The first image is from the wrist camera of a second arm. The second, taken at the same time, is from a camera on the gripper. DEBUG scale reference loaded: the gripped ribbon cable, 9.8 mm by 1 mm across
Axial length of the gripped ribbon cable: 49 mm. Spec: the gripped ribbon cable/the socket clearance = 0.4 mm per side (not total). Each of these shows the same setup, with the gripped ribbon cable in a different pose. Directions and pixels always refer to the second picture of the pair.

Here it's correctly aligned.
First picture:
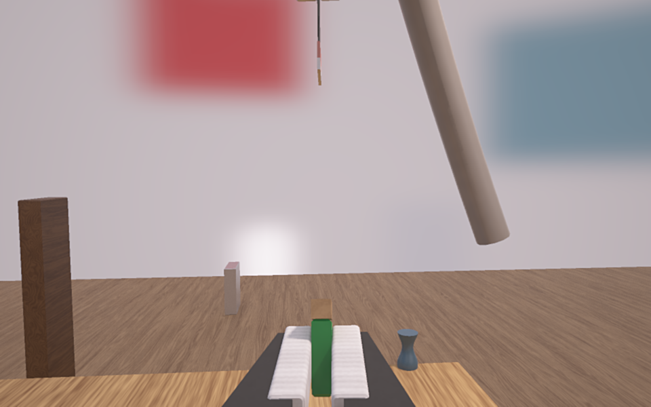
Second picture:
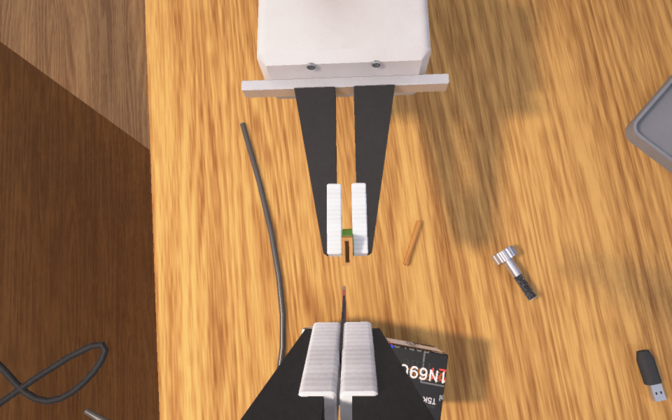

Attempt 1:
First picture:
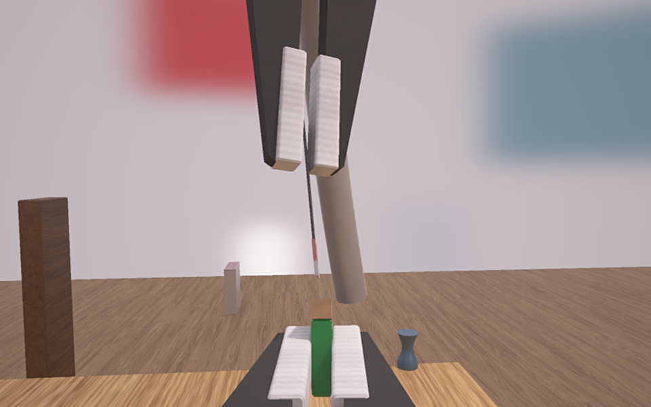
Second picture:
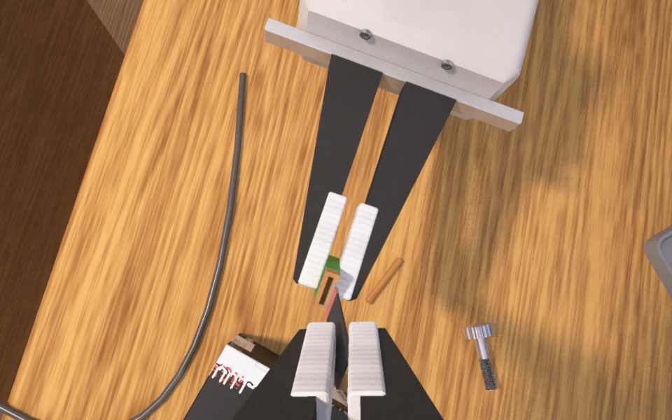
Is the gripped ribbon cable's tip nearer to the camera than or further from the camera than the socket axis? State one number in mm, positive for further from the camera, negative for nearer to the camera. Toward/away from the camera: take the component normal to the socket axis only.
-0.7
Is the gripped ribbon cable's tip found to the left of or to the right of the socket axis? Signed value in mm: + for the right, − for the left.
1.4
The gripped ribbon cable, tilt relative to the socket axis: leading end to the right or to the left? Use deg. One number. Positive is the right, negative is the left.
-4
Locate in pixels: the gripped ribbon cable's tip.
[330, 295]

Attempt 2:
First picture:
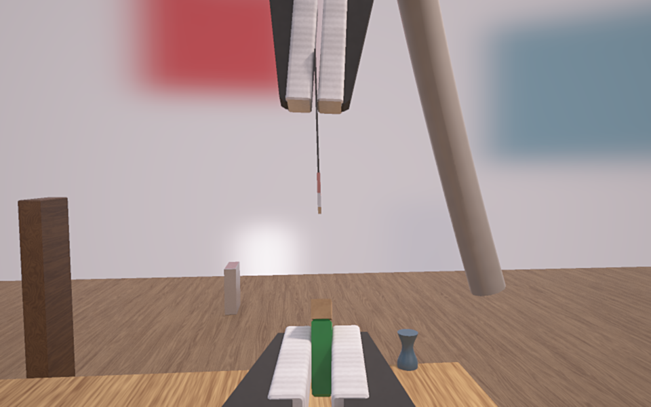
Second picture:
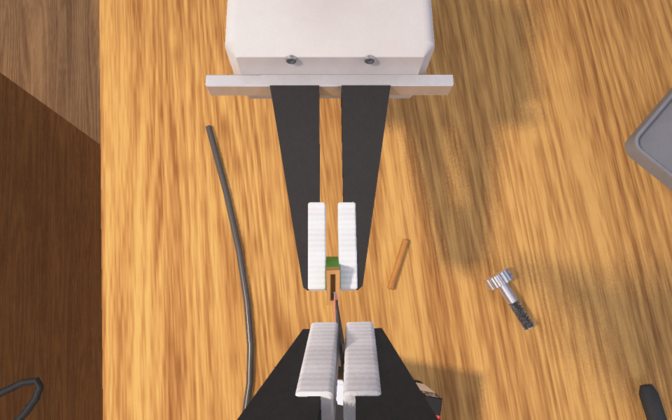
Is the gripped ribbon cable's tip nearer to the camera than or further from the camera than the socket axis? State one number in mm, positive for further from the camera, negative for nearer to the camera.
-1.4
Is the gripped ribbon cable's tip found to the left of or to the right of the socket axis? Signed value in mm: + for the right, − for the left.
0.4
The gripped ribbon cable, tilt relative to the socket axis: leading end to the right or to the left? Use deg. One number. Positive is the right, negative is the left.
-1
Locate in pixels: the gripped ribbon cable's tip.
[335, 306]
